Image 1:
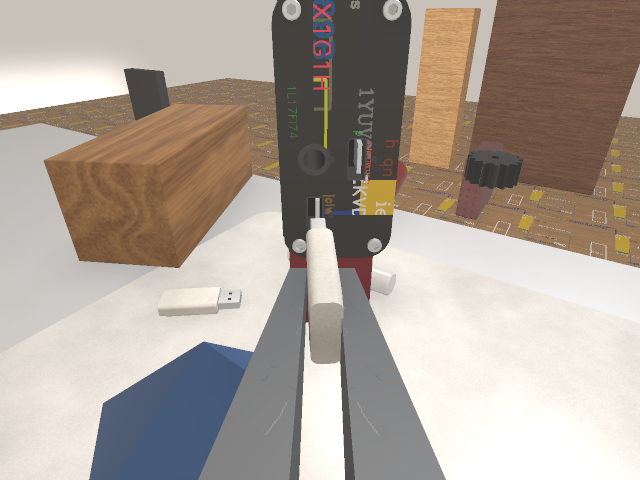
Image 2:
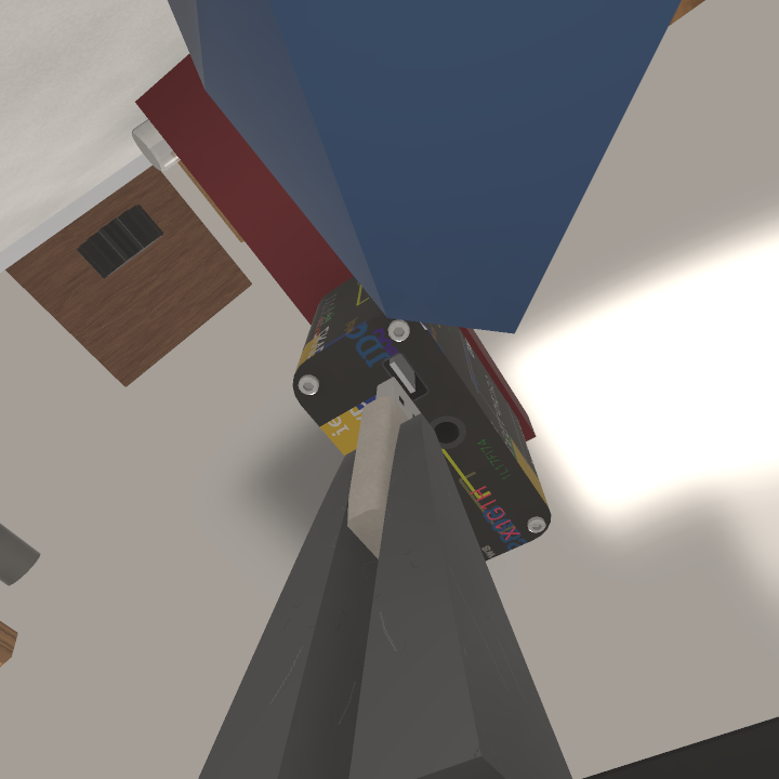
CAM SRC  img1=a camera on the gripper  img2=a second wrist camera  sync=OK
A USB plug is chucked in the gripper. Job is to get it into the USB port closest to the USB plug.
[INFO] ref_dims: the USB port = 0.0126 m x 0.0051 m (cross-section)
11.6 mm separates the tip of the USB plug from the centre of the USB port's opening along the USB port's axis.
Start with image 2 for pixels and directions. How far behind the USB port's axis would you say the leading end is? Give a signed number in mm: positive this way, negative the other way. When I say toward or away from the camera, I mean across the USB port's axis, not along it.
-1
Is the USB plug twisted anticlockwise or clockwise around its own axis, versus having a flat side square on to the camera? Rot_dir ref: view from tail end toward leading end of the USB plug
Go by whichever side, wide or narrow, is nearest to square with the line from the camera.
anticlockwise
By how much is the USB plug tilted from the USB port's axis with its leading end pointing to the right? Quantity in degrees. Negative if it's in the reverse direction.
1.9
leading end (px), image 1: (317, 235)
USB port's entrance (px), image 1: (314, 215)
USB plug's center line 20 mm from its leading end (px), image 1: (321, 271)
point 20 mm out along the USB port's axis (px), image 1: (314, 245)
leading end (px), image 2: (400, 400)
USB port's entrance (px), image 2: (405, 377)
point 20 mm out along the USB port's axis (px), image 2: (407, 423)
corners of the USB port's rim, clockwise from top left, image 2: (382, 363), (400, 352), (428, 391), (410, 401)
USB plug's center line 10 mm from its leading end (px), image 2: (398, 426)
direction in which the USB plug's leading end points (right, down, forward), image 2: [0.05, -0.51, 0.86]
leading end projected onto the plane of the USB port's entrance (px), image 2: (400, 375)
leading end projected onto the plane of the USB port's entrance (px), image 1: (317, 218)
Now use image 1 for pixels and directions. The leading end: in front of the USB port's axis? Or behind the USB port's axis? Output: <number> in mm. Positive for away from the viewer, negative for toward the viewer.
1
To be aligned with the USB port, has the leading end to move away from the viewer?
no
